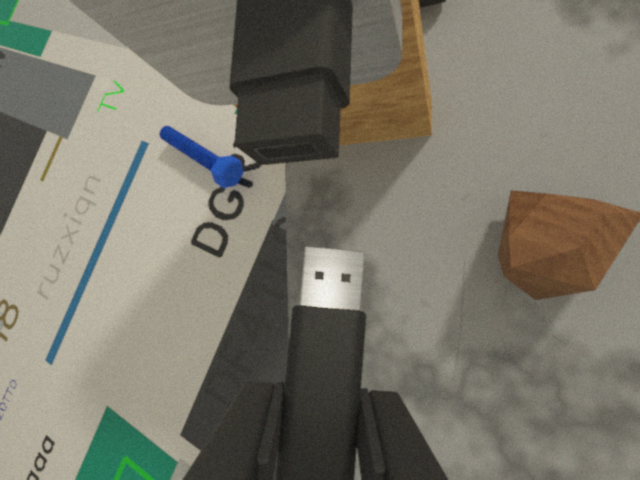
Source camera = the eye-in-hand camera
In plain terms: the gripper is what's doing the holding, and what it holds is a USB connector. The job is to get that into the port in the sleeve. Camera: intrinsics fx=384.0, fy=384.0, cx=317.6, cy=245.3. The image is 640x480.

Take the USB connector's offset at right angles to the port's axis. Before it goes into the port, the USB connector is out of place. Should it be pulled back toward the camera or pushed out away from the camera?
Pushed out
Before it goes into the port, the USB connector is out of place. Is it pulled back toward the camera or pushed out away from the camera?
Pulled back
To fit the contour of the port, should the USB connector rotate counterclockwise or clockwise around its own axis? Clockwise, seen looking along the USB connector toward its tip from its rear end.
Counterclockwise
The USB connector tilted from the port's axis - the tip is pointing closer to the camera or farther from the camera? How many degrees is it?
Closer, 2°
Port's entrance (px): (287, 151)
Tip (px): (334, 249)
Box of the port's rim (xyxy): [255, 143, 318, 158]
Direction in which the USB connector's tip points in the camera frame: [0.09, -0.99, 0.13]
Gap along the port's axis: 21.4 mm
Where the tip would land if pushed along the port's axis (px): (338, 151)
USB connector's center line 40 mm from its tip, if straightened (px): (326, 457)
